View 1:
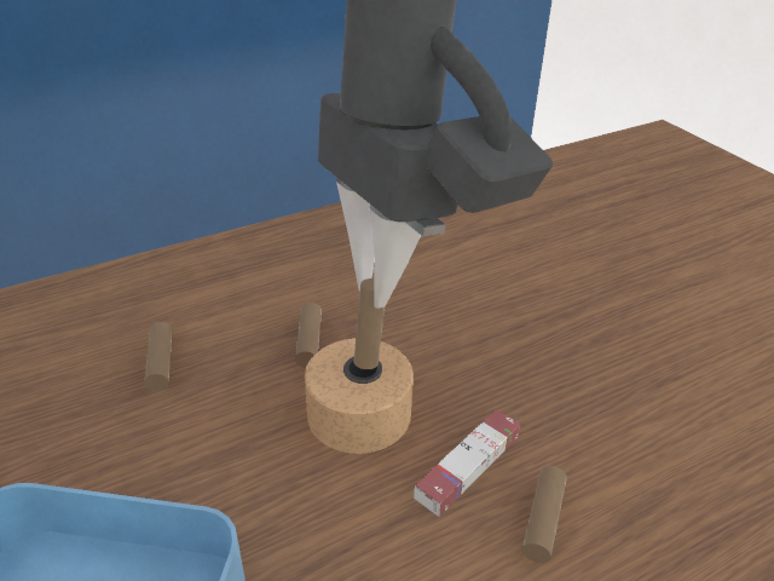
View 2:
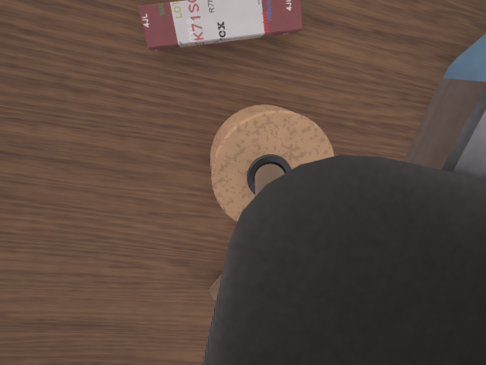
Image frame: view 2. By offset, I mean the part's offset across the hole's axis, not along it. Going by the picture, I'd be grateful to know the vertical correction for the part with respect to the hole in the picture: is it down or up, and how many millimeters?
Down, 2 mm
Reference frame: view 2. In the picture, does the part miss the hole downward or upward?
It misses upward in the picture.
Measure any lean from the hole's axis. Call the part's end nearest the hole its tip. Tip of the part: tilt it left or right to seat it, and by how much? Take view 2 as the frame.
Left by 9°
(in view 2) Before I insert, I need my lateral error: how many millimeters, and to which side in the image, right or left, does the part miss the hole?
1 mm, left
